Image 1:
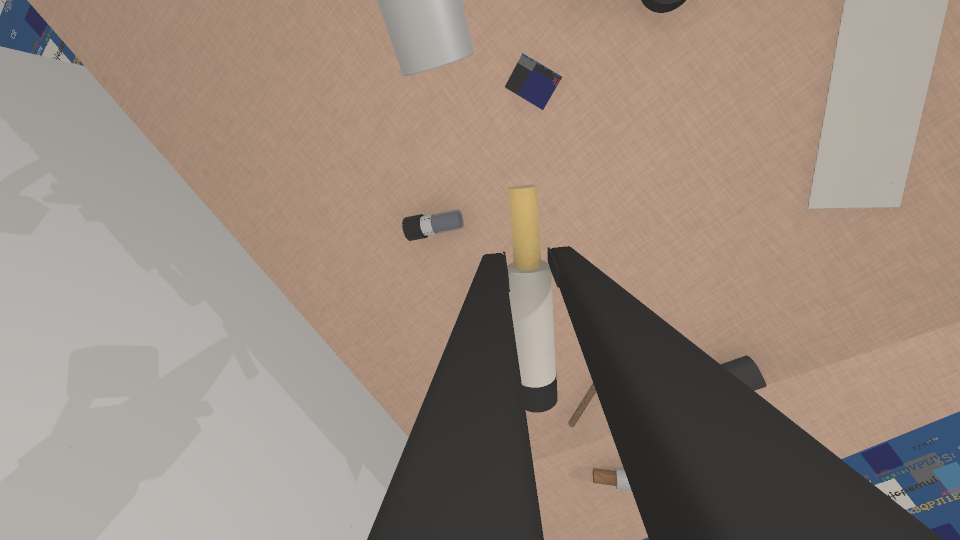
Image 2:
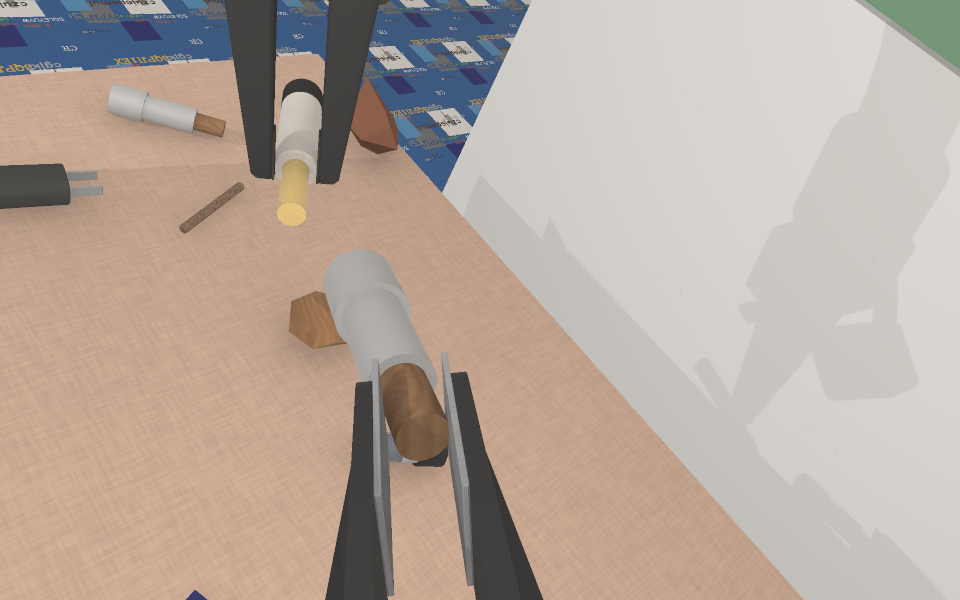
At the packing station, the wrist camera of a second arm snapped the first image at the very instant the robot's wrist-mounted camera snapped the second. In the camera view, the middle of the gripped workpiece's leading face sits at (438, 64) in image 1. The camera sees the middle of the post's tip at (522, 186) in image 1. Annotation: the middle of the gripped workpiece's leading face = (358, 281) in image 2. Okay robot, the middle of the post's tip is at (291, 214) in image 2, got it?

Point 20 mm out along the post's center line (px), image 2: (287, 256)
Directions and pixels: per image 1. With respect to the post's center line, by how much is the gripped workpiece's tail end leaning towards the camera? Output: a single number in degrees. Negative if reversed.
15
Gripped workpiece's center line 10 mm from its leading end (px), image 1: (425, 18)
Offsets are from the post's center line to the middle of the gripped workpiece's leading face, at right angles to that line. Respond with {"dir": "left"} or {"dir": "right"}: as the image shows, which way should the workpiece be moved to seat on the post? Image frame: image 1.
{"dir": "right"}
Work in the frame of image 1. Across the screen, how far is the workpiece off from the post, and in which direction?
19 mm to the left
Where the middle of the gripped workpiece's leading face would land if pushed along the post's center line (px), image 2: (357, 209)
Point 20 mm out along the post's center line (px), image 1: (517, 112)
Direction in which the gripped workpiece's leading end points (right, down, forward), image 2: [-0.32, -0.46, 0.83]
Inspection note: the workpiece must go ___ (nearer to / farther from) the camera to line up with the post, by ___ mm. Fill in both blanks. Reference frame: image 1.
Farther from, 4 mm
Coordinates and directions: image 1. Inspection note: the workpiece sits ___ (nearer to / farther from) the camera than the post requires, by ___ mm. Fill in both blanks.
Nearer to, 4 mm
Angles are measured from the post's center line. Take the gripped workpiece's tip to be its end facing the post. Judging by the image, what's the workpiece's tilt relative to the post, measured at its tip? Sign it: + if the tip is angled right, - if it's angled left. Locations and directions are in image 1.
9°
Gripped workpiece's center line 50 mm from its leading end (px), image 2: (401, 383)
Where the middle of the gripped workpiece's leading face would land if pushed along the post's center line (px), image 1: (455, 195)
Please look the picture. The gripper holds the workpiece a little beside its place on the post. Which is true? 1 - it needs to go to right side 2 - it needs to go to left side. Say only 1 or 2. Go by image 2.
2
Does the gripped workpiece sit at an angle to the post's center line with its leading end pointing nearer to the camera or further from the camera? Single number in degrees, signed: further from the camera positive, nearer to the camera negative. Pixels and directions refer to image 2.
15
